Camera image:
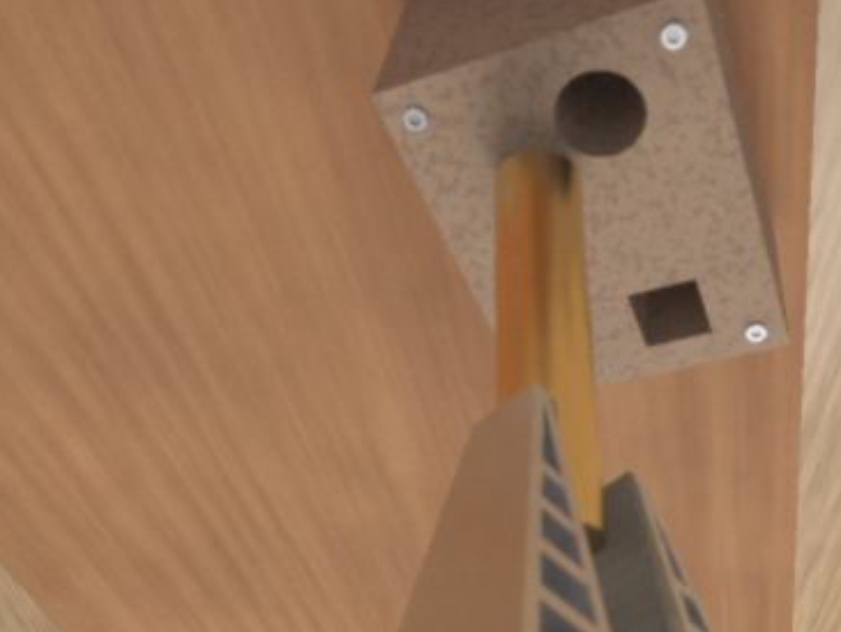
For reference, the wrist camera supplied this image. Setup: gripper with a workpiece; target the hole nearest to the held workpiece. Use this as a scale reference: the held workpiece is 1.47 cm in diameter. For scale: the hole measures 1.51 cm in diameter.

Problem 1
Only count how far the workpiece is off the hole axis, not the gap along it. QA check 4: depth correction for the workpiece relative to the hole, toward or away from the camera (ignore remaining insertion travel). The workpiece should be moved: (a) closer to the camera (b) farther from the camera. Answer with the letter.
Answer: a
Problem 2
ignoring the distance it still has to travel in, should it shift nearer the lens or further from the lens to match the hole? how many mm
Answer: nearer the lens, 11.4 mm
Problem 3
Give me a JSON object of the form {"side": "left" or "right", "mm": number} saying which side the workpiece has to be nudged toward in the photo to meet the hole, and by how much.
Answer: {"side": "right", "mm": 9.0}
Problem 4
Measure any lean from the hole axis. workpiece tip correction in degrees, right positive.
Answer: 6.8
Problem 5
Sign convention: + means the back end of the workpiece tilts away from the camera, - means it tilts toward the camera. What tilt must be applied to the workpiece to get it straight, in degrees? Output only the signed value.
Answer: -11.5
